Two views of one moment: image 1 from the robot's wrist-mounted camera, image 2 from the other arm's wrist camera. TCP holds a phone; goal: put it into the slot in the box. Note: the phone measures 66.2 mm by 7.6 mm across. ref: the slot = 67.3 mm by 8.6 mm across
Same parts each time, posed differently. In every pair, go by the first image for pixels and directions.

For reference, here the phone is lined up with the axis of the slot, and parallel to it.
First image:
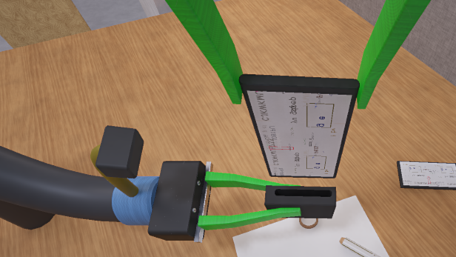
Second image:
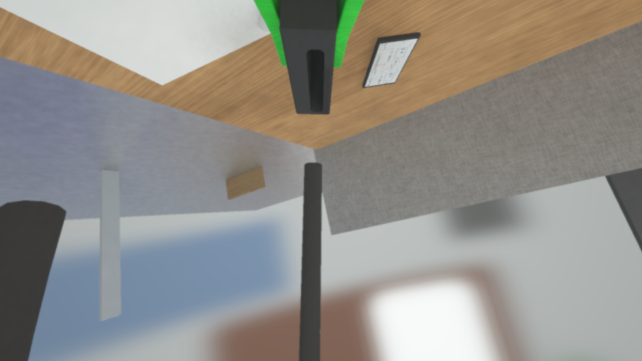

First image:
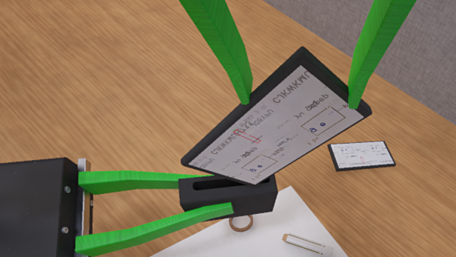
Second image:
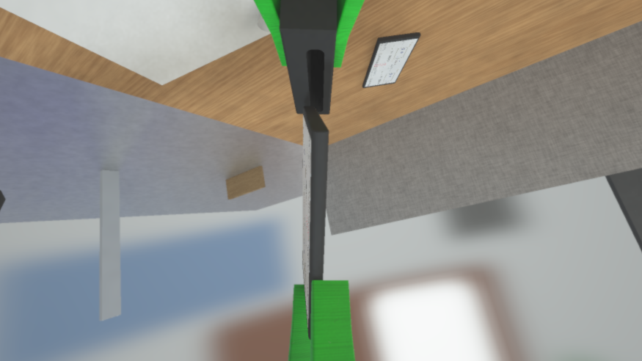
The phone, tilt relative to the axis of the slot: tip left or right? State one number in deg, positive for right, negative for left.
-35
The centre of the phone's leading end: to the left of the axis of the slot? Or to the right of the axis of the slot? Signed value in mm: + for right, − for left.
-8.3
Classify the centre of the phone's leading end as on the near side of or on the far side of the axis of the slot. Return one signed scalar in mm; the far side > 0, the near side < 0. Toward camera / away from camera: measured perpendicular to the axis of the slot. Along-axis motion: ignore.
-1.0
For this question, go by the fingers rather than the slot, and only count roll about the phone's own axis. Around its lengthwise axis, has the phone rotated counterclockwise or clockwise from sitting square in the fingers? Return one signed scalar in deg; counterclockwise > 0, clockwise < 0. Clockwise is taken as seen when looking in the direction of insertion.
+11

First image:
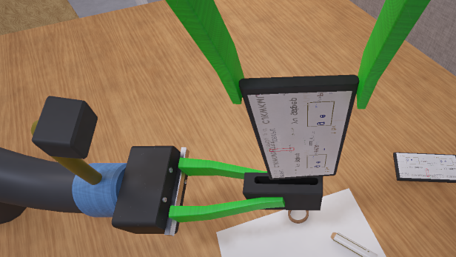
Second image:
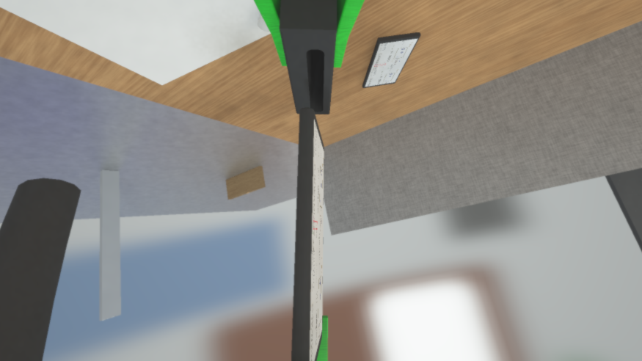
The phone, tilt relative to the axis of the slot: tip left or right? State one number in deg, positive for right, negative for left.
0
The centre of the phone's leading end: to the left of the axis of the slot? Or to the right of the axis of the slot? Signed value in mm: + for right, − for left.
+17.3
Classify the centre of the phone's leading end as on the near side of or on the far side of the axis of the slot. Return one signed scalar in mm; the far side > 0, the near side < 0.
-3.7
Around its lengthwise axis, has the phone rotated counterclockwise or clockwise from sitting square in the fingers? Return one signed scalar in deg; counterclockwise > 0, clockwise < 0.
+6
